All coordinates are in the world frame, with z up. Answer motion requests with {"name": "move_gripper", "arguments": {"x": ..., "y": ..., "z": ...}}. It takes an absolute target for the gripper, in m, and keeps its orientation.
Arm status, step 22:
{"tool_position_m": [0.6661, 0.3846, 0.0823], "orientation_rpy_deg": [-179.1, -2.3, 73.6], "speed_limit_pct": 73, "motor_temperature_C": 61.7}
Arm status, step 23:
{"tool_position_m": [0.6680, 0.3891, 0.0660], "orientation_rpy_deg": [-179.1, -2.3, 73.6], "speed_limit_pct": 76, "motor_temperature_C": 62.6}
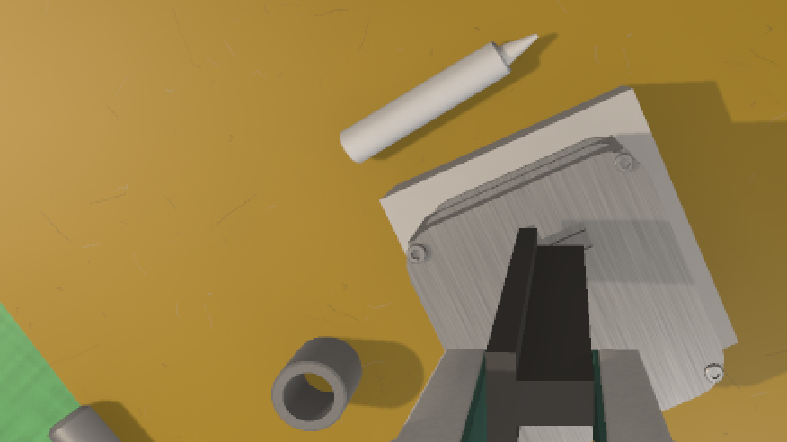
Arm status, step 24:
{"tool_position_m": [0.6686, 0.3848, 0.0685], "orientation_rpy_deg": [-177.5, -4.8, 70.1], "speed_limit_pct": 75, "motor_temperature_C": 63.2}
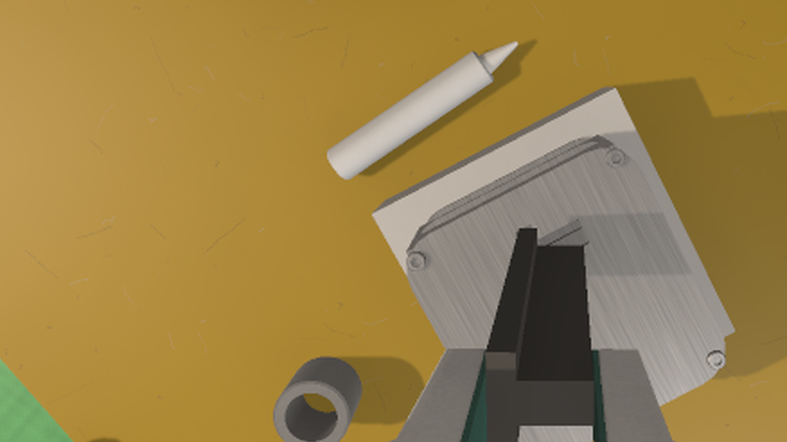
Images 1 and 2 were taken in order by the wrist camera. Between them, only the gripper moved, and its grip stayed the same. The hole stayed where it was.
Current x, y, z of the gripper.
[0.6686, 0.3848, 0.0685]

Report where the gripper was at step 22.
[0.6661, 0.3846, 0.0823]

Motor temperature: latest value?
63.2 C

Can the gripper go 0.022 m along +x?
{"name": "move_gripper", "arguments": {"x": 0.6906, "y": 0.3848, "z": 0.0685}}
